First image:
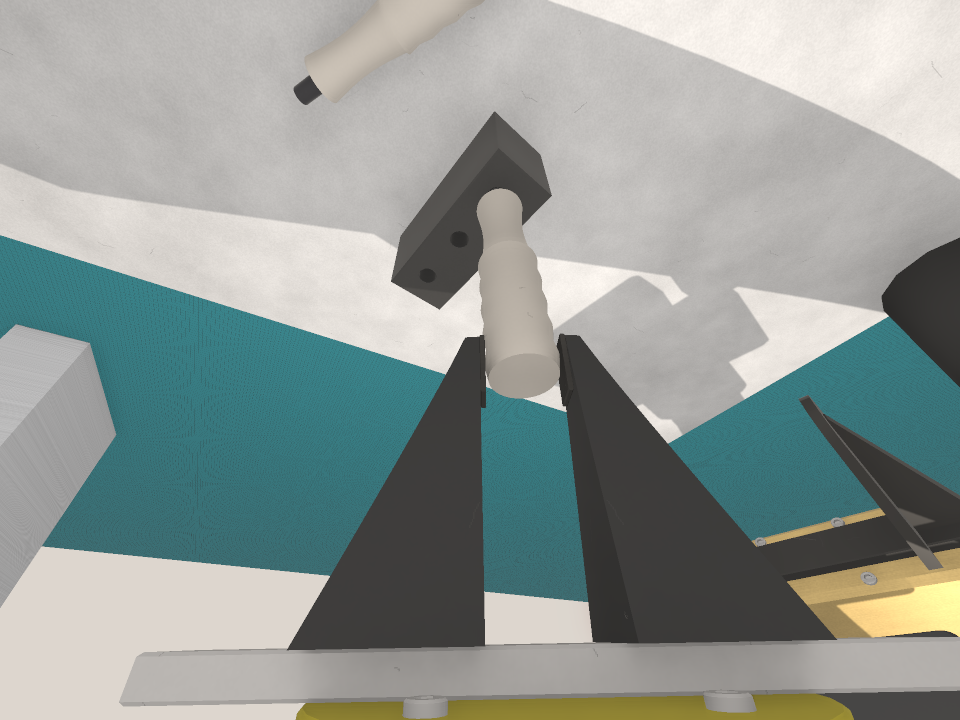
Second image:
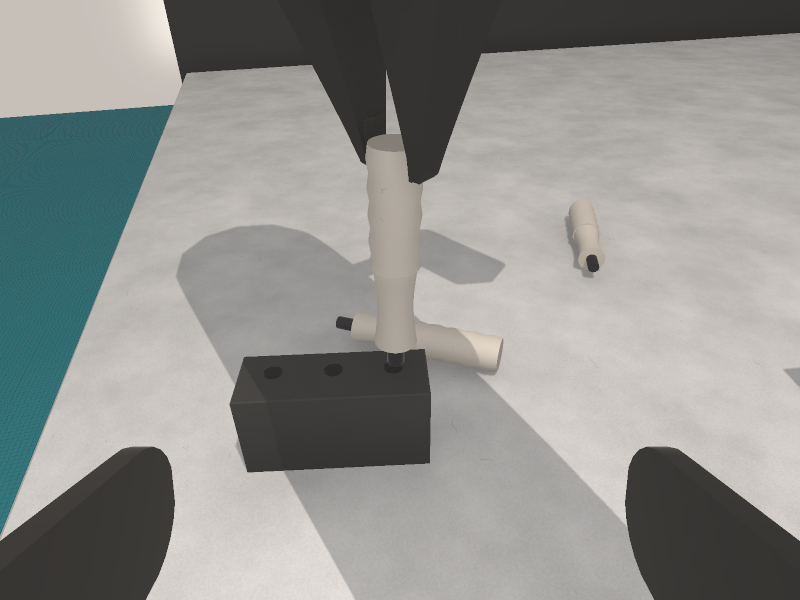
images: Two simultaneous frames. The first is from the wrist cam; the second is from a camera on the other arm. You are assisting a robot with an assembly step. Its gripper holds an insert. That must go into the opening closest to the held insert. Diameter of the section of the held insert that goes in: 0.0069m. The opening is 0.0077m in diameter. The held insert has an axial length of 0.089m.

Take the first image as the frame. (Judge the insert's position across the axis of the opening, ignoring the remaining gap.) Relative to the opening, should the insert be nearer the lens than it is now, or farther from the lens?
Farther

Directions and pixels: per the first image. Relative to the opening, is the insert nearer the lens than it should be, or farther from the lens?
Nearer

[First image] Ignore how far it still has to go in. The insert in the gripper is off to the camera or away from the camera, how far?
To the camera, 1.4 mm.

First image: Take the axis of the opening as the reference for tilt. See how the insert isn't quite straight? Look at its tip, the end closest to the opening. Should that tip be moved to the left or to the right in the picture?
Right

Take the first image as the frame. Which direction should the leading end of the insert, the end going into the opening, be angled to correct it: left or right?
right

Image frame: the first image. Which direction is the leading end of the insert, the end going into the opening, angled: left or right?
left
